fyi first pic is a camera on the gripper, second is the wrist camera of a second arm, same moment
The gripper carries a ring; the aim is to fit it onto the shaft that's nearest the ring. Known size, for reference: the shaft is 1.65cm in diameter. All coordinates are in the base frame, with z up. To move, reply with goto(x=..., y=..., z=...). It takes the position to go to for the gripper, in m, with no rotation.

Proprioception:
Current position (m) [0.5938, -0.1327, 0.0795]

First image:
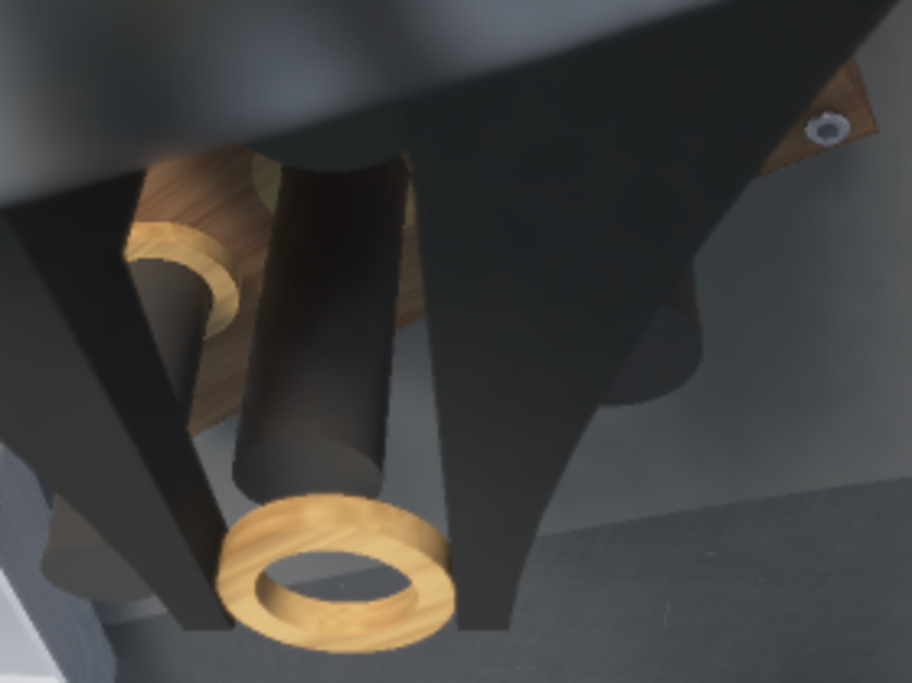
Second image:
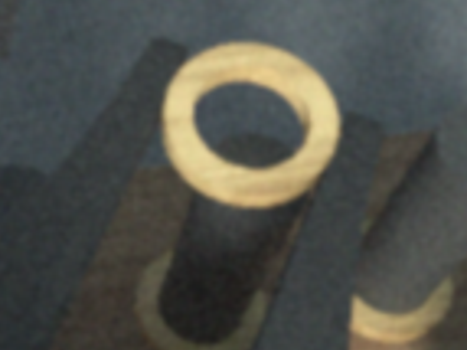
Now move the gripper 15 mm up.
goto(x=0.5938, y=-0.1327, z=0.0945)
